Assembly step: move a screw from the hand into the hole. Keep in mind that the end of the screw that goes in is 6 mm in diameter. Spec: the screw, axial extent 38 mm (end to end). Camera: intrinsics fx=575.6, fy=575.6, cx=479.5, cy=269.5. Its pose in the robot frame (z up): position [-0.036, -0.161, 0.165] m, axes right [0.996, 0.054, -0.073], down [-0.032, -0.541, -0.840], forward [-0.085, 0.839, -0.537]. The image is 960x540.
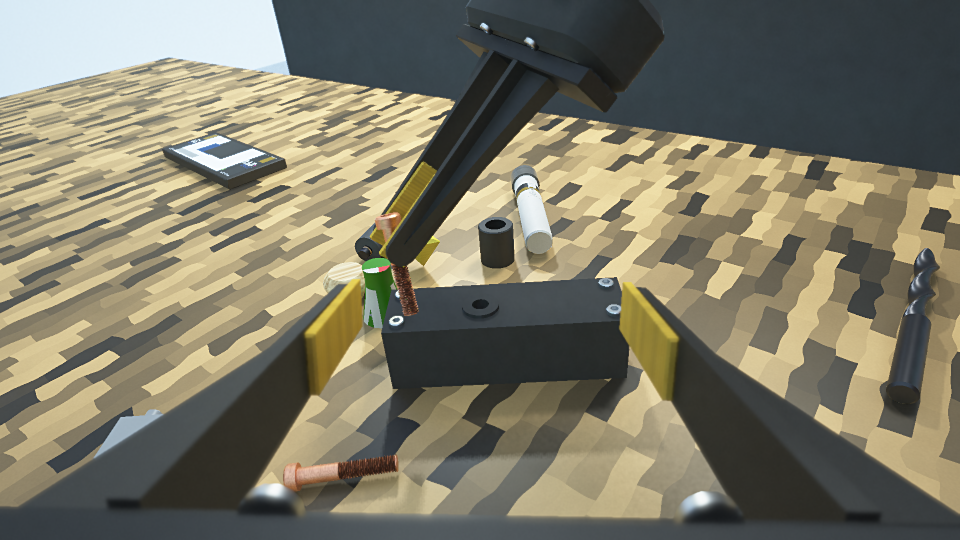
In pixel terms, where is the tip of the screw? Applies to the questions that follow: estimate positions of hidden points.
(411, 313)
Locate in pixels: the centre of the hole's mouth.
(480, 304)
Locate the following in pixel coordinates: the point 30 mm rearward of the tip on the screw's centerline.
(392, 236)
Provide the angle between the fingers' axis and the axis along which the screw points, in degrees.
48°
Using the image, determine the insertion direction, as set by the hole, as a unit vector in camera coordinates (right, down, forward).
[0.07, 0.84, 0.54]
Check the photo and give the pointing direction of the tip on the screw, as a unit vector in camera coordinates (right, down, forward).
[0.20, 0.95, 0.25]
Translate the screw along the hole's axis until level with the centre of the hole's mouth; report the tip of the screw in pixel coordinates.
(413, 326)
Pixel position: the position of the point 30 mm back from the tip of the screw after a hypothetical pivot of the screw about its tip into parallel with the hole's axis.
(399, 244)
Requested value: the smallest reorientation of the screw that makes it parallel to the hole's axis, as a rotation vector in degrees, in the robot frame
[17, 9, 0]
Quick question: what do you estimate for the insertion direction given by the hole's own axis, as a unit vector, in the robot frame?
[0.00, 0.00, -1.00]
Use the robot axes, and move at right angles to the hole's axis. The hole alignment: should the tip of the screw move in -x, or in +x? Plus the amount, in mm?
+x, 24.9 mm
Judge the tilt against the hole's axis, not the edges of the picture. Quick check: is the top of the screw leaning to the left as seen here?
Yes.
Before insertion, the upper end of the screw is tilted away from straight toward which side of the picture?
Left
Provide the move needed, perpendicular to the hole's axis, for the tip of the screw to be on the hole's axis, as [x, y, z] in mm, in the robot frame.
[24.9, 13.5, 0.0]
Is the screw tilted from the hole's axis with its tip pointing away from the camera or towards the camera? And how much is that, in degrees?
Towards, 18°
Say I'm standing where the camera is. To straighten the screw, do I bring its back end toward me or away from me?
Toward
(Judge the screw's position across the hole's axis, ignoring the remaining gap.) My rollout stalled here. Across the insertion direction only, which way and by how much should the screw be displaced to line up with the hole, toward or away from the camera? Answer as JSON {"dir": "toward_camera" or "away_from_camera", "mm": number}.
{"dir": "away_from_camera", "mm": 8.8}
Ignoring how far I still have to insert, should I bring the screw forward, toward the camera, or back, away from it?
I should bring it back.
